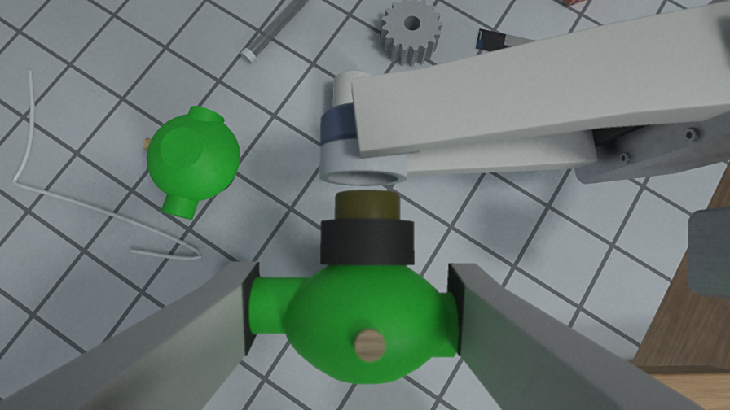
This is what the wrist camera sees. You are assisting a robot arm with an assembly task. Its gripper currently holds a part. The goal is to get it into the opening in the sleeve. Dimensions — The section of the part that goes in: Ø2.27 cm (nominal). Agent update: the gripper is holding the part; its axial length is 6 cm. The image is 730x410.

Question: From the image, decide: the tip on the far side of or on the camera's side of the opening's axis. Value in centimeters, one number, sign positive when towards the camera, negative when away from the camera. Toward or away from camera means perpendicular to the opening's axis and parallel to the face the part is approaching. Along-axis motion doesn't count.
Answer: 0.78
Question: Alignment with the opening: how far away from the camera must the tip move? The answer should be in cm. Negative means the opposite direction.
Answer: 0.78
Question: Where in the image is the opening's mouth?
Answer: (363, 179)
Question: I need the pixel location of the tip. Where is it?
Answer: (367, 194)
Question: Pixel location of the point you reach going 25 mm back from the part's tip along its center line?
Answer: (367, 266)
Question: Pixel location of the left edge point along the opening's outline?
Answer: (328, 178)
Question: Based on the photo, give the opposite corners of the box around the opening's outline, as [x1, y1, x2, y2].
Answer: [328, 172, 398, 184]
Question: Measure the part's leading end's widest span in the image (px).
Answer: 62
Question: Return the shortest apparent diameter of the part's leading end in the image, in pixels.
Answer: 9
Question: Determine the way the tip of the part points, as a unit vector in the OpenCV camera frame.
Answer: [0.01, -0.99, 0.12]
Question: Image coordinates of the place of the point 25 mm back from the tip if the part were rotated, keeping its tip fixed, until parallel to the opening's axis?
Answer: (367, 266)
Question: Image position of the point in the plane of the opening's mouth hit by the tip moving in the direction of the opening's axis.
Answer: (367, 175)
